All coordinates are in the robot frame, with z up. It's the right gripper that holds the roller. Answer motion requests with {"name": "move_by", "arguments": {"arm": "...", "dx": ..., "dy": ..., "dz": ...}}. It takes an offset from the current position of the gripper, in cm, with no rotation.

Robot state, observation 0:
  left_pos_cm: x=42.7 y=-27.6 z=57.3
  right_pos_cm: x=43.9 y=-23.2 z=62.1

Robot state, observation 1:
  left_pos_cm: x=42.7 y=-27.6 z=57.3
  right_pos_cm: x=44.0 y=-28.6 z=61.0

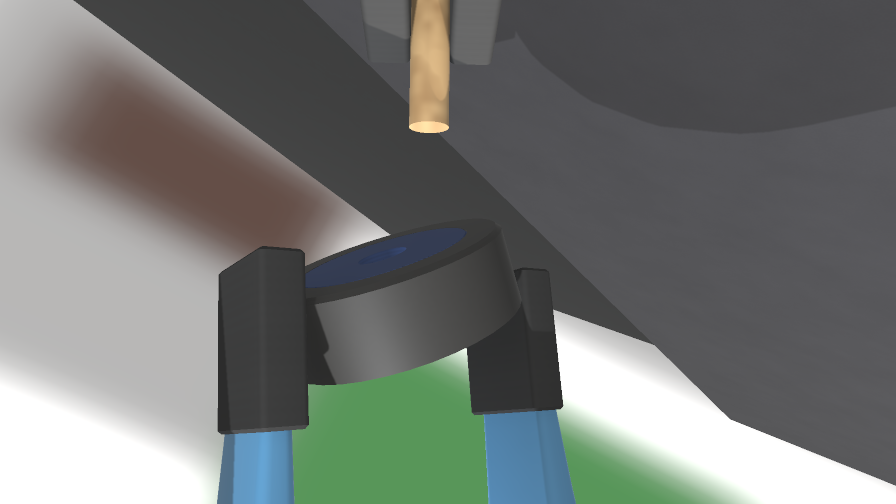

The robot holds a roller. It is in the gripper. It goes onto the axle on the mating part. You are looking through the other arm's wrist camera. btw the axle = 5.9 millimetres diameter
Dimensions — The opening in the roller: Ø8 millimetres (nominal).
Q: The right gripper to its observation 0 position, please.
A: {"name": "move_by", "arguments": {"arm": "right", "dx": -0.1, "dy": 5.4, "dz": 1.1}}
